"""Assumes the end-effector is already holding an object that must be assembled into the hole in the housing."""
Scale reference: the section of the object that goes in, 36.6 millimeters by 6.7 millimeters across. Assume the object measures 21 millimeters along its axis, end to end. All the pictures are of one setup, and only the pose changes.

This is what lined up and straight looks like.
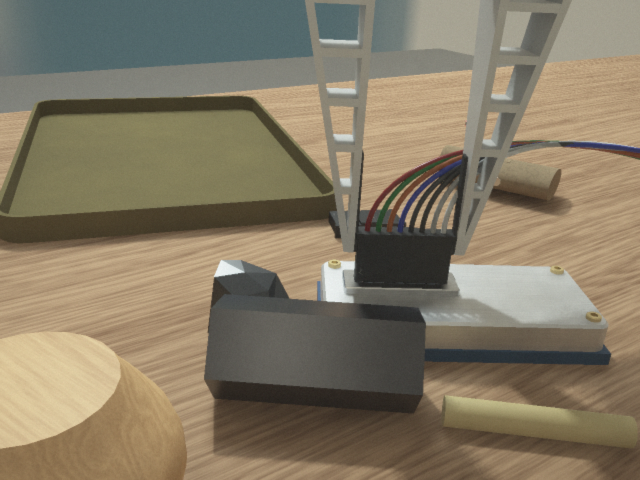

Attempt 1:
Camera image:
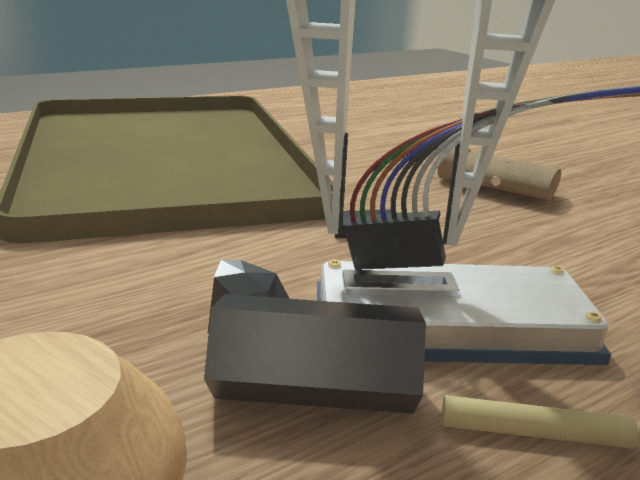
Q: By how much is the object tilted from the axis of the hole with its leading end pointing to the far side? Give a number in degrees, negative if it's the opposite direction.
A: 4
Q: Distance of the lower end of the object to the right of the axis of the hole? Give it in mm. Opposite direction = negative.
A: -0.9
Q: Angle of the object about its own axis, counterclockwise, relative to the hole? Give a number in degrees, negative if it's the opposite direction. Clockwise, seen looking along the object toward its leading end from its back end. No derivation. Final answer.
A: -21
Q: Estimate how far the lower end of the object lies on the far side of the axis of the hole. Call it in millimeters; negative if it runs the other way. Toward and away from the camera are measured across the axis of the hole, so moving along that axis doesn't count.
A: 2.9

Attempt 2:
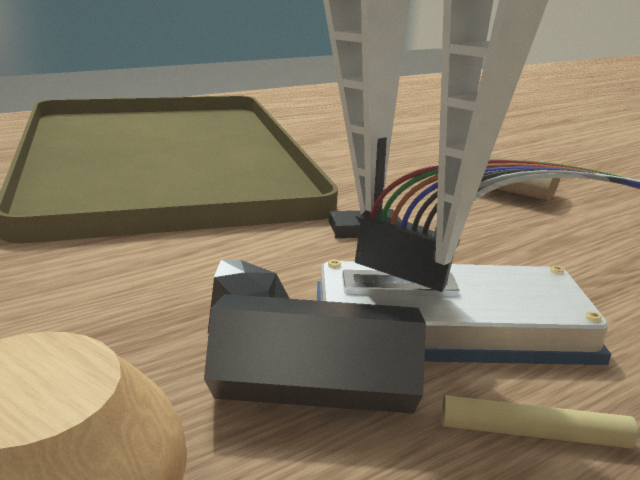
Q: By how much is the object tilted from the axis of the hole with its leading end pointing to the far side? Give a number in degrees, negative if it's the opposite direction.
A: 6
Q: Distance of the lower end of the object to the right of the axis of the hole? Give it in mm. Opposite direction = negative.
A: -0.4
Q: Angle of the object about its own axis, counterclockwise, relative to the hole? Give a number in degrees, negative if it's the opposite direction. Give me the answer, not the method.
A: -27
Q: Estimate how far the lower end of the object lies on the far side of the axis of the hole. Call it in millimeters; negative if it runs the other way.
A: -2.1

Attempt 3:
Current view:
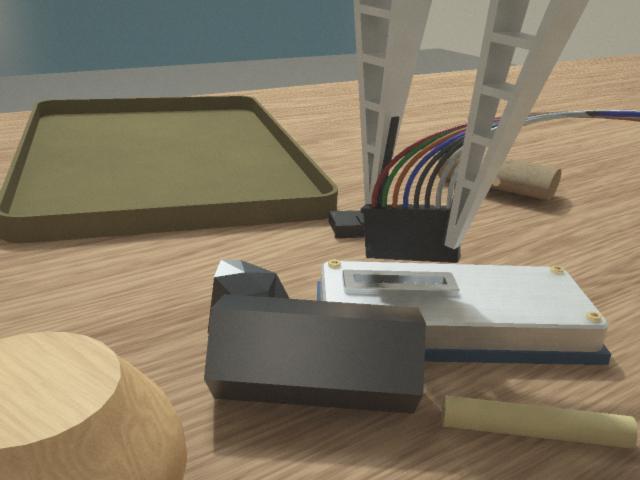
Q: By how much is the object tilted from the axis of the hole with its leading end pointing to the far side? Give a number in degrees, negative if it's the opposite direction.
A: -7
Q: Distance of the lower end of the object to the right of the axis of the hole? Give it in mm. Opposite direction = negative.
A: 3.9
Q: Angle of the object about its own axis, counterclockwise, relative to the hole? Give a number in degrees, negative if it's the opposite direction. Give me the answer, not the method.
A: -23
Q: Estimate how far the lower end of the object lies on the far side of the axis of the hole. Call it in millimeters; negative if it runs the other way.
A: 1.3

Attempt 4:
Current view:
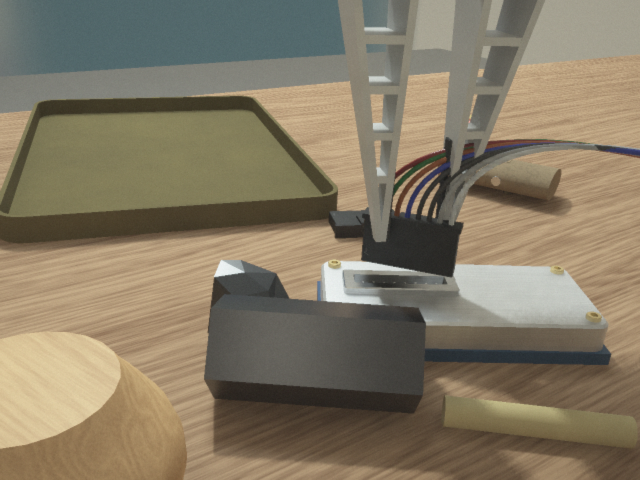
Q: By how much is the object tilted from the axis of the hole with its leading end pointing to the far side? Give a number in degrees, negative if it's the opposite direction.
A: 0
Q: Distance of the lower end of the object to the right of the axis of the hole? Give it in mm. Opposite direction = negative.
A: 2.2
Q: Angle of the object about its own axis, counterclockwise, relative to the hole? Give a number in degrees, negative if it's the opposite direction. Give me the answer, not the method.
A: -20
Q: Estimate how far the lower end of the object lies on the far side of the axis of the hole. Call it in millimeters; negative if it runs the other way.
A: 2.7
